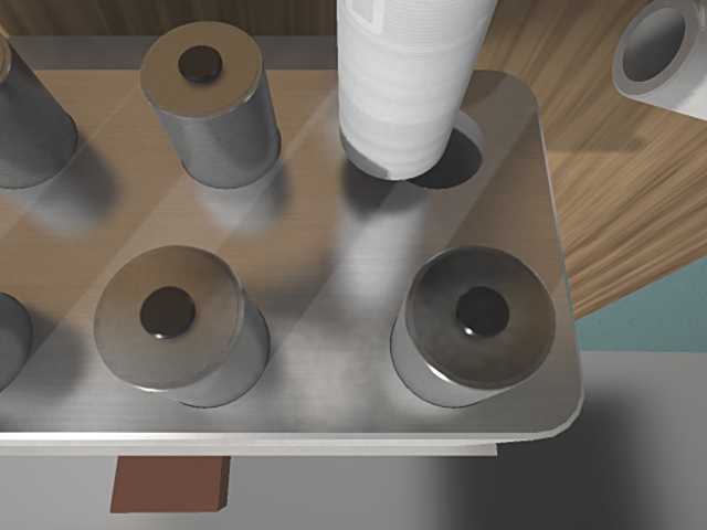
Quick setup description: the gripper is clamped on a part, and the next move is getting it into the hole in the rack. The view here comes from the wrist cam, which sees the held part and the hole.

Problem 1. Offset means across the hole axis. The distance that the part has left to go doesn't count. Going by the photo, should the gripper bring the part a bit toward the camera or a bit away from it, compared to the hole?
A bit away from the camera, 5 mm.
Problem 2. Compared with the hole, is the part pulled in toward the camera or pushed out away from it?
Pulled in
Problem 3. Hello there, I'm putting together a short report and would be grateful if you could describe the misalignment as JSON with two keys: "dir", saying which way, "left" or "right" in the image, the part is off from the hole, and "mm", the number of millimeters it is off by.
{"dir": "left", "mm": 9}
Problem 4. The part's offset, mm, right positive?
-9 mm
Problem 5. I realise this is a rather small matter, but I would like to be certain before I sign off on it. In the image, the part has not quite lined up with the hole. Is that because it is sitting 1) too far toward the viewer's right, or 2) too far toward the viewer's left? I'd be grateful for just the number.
2
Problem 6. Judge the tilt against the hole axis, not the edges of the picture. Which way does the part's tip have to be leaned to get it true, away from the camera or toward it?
Toward
